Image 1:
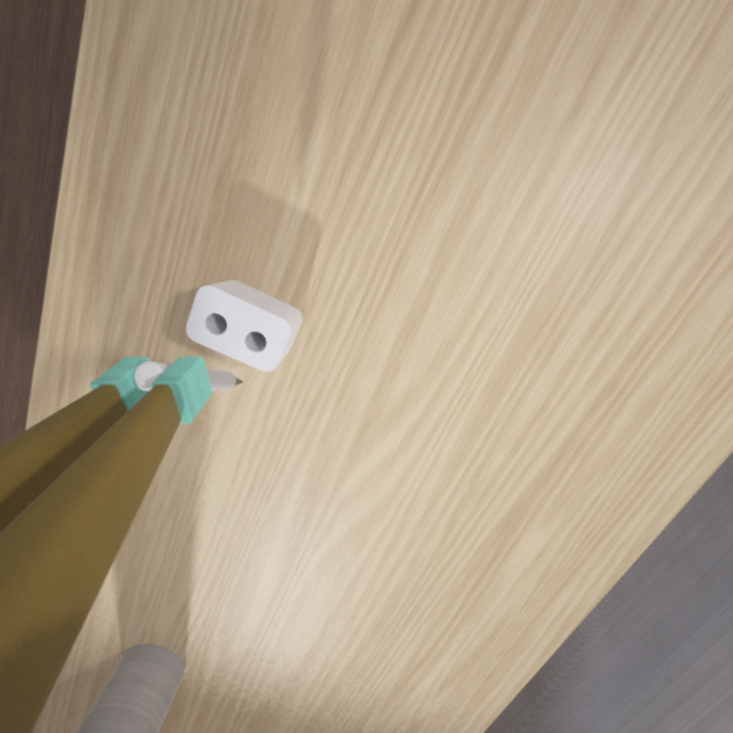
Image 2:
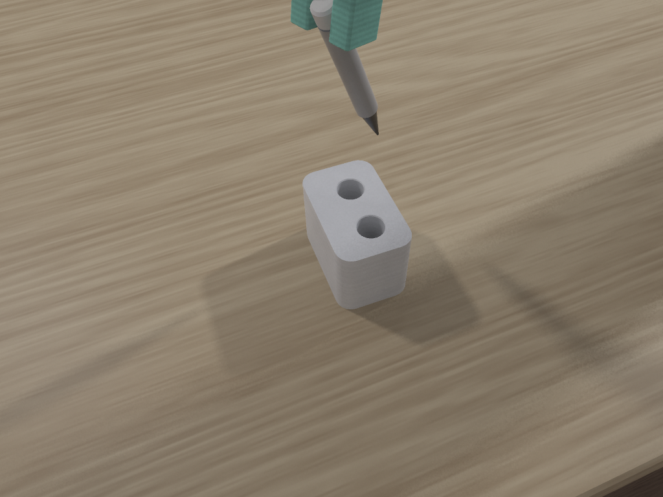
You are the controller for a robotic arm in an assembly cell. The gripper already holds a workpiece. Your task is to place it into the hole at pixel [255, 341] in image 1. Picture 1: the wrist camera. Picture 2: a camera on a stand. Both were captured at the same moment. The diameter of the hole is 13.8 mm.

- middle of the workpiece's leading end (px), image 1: (242, 381)
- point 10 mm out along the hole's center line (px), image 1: (250, 346)
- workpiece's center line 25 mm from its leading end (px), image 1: (224, 380)
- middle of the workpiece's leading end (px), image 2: (377, 134)
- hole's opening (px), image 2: (350, 188)
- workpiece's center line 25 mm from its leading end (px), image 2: (365, 104)
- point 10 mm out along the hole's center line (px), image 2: (350, 174)
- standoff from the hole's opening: 25.4 mm
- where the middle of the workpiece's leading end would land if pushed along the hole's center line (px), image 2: (375, 172)
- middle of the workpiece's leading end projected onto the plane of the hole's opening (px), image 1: (255, 367)
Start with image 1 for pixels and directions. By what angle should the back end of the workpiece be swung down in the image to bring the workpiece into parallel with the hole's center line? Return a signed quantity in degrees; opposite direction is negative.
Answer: 23
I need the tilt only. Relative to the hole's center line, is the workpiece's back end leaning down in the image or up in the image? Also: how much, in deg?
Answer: 23° up
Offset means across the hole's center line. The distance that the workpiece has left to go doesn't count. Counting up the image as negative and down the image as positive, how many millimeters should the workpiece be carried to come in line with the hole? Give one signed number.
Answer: -17.4 mm
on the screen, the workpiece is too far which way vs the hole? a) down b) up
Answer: a
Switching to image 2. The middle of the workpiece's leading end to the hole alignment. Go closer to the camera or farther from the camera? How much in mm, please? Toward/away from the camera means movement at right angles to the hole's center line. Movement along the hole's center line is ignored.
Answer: 12.2 mm closer
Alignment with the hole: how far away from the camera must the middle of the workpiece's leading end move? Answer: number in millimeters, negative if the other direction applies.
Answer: -12.2
